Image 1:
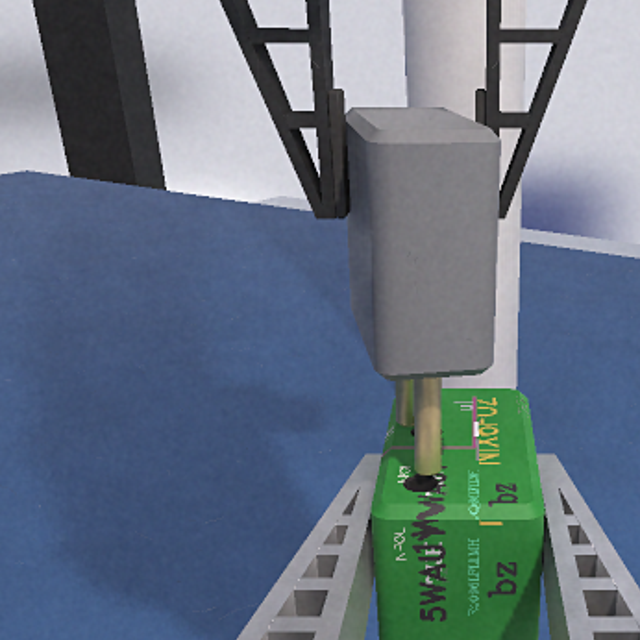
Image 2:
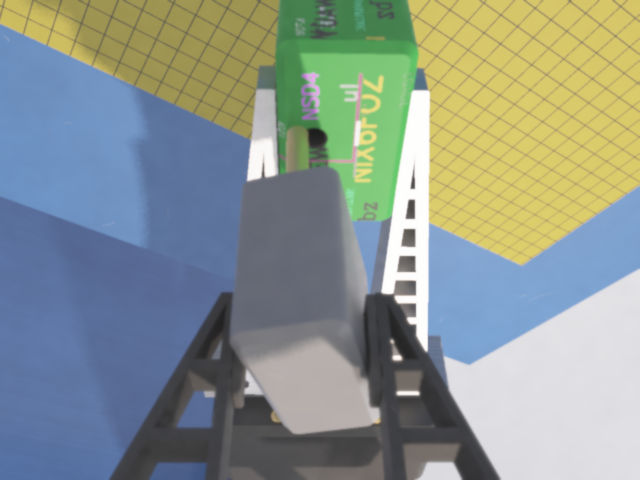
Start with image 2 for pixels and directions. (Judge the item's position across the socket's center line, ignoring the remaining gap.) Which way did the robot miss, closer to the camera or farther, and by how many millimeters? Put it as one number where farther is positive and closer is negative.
-2.5 mm
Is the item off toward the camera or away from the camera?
toward the camera
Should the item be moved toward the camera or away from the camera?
away from the camera
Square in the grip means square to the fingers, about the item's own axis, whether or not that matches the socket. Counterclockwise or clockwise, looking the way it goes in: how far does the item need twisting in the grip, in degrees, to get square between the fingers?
clockwise, 14 degrees
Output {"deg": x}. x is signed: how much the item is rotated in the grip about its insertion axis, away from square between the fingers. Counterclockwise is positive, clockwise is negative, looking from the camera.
{"deg": 14}
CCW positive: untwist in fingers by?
-14°
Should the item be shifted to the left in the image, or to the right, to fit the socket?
It should be shifted to the right.
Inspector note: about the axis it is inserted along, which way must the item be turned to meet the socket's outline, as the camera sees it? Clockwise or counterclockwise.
clockwise
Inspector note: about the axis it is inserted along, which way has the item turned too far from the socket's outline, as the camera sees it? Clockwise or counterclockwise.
counterclockwise
